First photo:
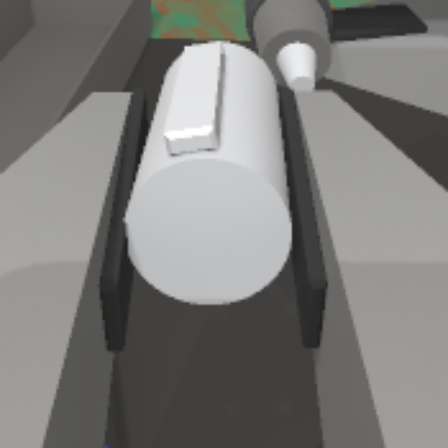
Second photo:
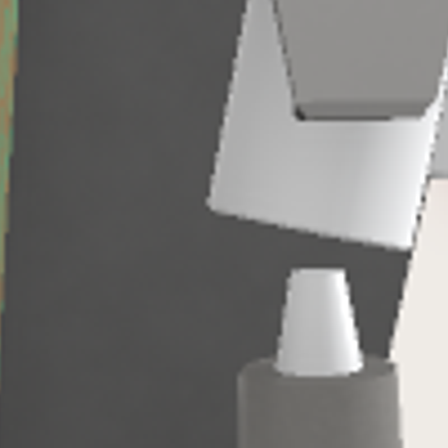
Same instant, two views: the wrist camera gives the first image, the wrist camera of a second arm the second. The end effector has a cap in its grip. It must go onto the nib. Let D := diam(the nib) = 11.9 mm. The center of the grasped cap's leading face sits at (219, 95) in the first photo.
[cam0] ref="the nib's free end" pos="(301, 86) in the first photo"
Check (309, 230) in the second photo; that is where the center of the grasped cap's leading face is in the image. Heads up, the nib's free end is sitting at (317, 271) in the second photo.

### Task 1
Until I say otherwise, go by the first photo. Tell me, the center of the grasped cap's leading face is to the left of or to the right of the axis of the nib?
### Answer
Left

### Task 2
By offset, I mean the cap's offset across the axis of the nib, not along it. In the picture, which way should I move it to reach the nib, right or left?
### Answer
right

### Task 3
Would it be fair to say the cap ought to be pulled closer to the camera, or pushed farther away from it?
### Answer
pushed

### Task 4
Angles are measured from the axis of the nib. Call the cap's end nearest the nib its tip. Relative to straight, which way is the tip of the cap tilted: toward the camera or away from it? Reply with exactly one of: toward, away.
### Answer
away

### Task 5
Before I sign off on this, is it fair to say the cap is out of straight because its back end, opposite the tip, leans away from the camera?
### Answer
No
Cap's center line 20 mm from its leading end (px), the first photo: (212, 174)
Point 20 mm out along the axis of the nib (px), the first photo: (322, 194)
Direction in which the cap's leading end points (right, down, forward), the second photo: [-0.21, 0.97, 0.12]
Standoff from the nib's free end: 1.9 mm
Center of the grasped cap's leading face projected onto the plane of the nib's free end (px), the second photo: (309, 254)
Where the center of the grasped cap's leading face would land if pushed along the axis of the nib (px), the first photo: (219, 86)
